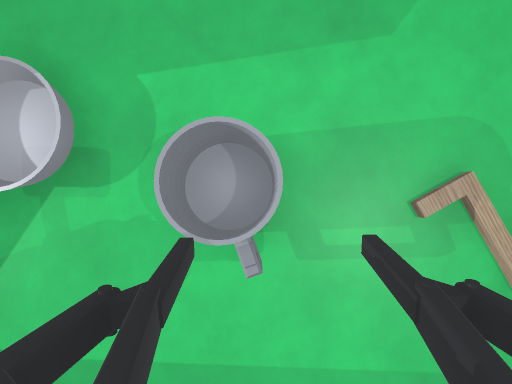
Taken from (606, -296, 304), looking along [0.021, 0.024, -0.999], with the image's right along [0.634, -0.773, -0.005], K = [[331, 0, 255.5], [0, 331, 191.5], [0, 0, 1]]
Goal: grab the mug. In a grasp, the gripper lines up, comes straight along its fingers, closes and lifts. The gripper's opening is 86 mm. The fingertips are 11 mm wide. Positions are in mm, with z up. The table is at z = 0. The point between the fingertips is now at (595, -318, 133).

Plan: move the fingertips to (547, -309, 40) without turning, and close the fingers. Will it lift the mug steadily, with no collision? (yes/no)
yes

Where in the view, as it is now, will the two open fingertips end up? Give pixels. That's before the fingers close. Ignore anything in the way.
(168, 271) and (277, 269)

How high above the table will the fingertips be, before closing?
40 mm
